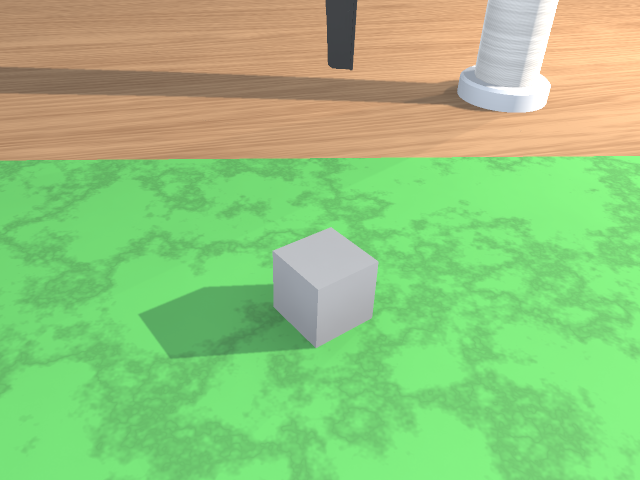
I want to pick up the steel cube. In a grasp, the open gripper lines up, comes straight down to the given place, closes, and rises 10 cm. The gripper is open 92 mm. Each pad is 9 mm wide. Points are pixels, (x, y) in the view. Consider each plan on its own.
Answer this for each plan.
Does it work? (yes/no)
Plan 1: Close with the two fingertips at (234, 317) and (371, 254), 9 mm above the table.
yes
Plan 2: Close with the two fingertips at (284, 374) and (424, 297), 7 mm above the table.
no
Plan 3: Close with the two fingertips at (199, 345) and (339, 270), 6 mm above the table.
yes
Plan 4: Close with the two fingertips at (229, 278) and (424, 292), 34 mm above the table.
no
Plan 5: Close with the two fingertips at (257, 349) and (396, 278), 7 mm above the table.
yes
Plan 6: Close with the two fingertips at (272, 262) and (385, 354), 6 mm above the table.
yes
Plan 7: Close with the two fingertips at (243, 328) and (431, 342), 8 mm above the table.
no
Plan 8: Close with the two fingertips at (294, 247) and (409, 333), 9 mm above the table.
yes
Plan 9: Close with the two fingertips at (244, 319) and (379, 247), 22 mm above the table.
yes
